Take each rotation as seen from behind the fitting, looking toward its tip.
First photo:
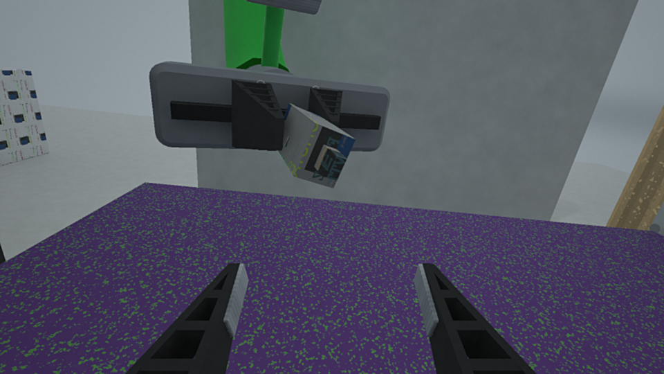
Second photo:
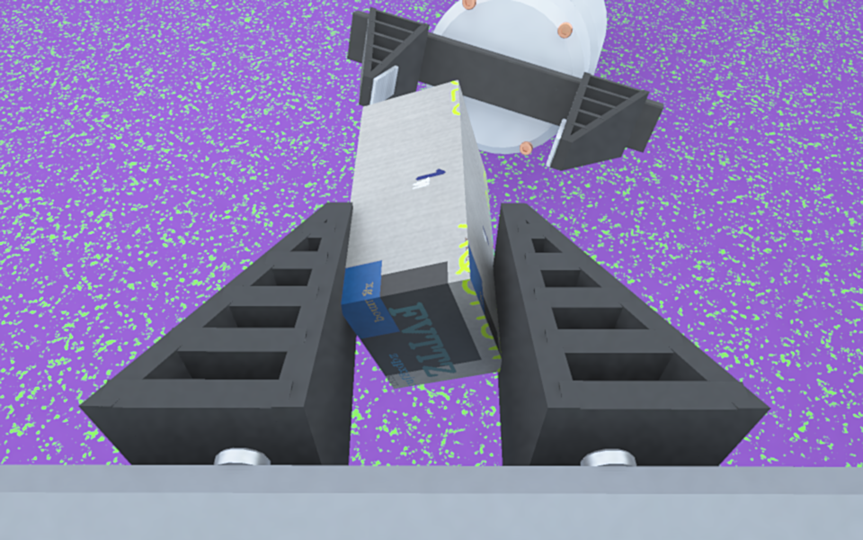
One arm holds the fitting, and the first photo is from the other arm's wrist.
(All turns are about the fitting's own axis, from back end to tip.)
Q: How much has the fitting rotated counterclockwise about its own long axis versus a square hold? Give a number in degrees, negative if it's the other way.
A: 18
